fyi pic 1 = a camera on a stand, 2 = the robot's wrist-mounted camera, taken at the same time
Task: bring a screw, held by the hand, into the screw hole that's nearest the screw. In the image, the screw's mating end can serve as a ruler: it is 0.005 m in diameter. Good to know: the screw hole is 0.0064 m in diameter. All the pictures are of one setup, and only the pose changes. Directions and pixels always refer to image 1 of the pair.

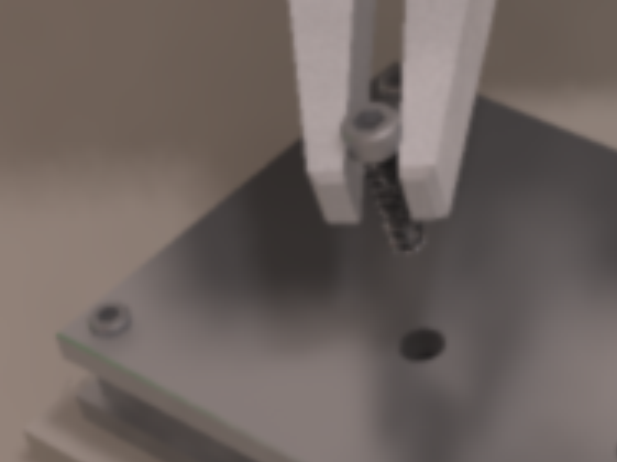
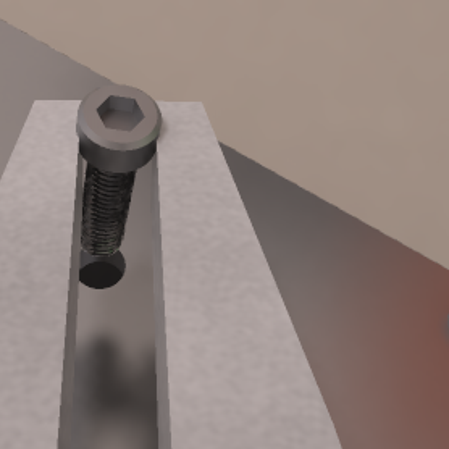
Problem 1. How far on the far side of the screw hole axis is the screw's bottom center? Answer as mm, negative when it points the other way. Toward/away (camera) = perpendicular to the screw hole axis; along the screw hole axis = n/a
4.6

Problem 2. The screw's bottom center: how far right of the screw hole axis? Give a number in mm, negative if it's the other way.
0.7

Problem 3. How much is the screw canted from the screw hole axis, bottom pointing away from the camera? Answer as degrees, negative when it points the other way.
1

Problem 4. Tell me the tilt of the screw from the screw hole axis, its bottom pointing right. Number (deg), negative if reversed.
6

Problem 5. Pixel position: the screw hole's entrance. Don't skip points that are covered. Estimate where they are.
(422, 345)

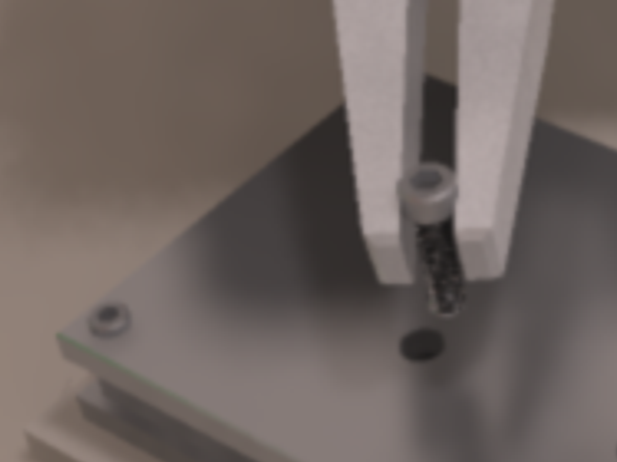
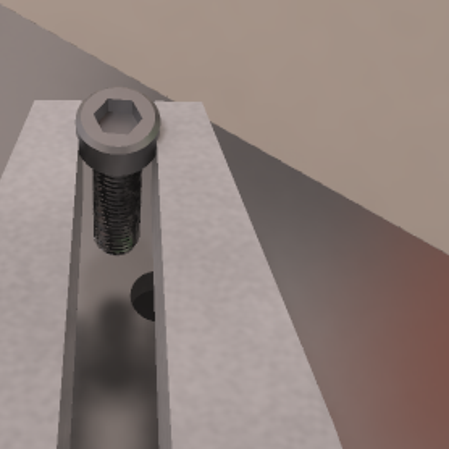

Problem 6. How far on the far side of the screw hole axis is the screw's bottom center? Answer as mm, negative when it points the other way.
-3.2

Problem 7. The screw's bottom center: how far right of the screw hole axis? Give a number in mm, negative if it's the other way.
4.3

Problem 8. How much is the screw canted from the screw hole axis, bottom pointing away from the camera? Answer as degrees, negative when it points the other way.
0

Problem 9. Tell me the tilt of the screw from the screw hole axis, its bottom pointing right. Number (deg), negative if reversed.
0

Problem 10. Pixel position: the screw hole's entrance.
(422, 345)

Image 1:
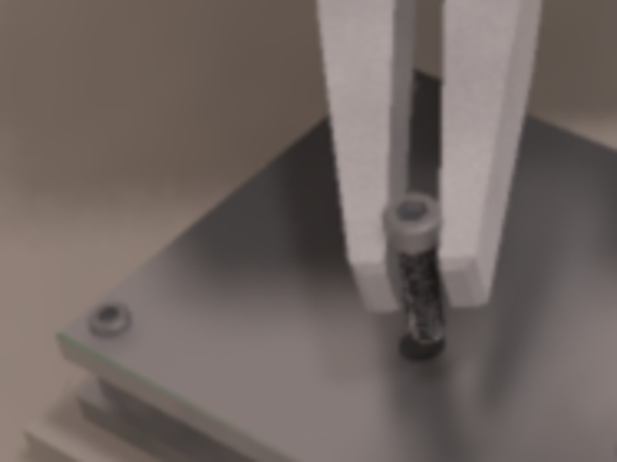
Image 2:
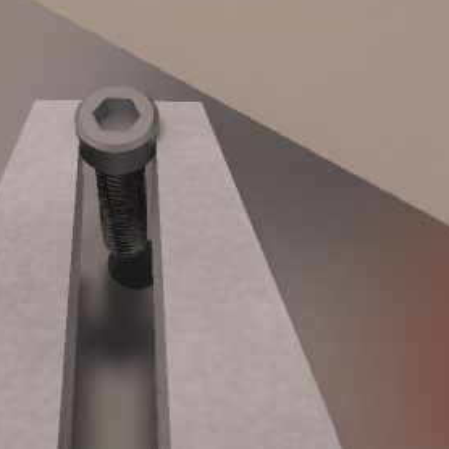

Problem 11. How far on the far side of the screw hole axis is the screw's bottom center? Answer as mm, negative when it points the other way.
-1.2

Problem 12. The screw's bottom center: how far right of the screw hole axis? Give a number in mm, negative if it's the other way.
1.1

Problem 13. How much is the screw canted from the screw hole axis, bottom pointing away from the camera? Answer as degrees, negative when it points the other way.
1

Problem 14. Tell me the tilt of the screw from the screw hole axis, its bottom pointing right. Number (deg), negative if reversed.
-2

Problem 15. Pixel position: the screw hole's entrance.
(422, 345)

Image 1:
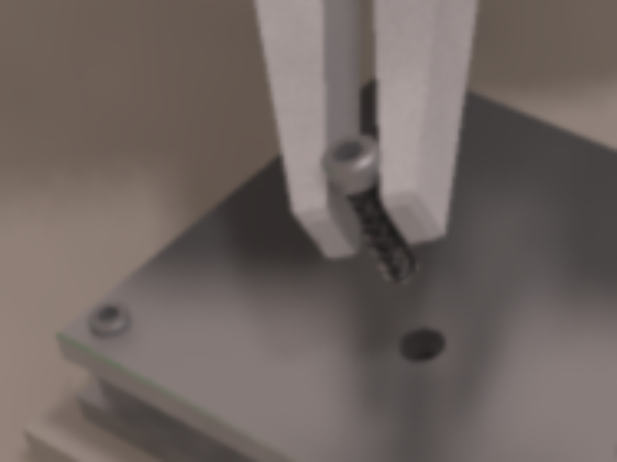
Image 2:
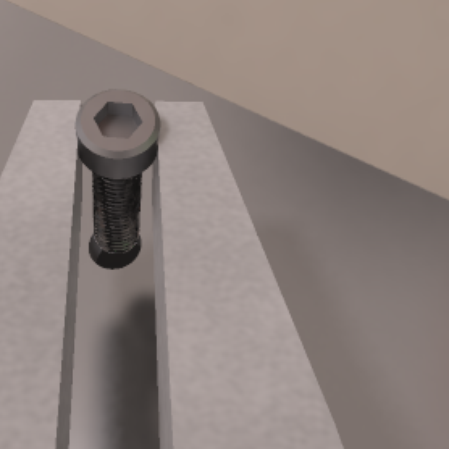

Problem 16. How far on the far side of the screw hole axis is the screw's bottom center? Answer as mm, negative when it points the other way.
4.4

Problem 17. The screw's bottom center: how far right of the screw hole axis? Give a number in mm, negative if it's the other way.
-1.0

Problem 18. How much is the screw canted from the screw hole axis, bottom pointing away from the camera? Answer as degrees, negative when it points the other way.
-3

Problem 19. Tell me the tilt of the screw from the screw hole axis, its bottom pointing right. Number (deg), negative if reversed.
10

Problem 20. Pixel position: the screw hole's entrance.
(422, 345)
